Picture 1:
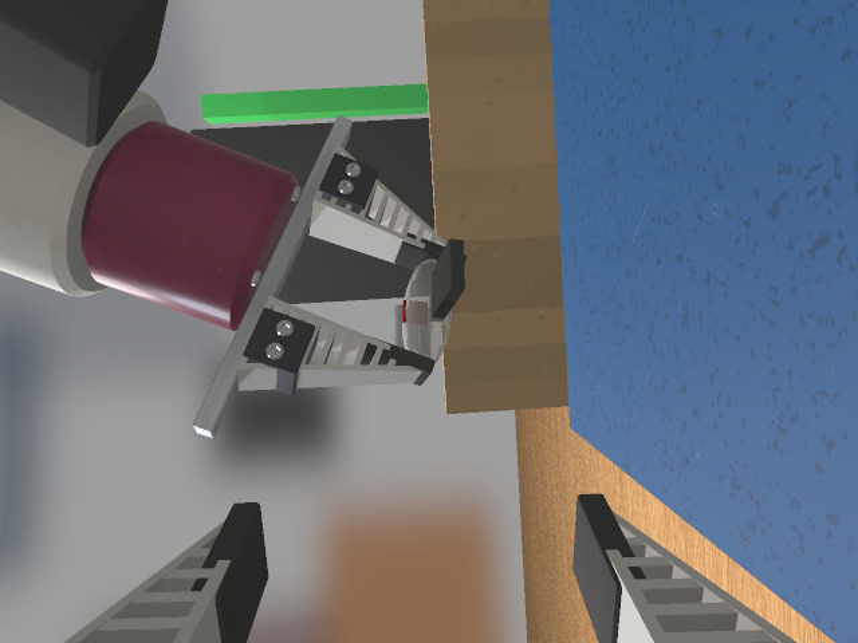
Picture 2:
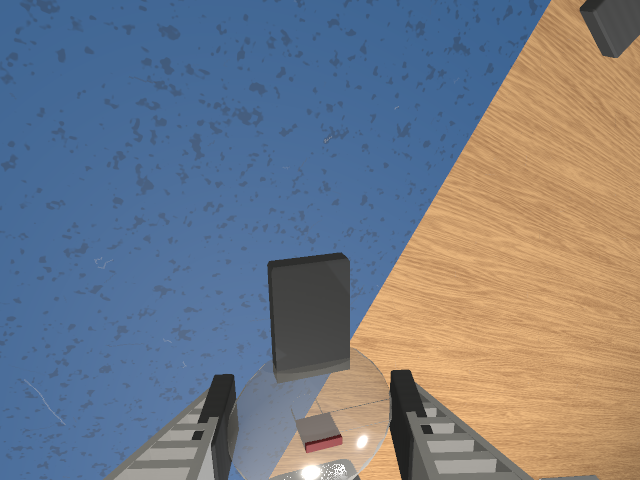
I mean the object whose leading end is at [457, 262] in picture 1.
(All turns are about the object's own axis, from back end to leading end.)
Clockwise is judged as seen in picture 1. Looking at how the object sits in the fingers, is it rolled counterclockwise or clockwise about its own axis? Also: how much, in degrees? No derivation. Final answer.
Counterclockwise, 17 deg
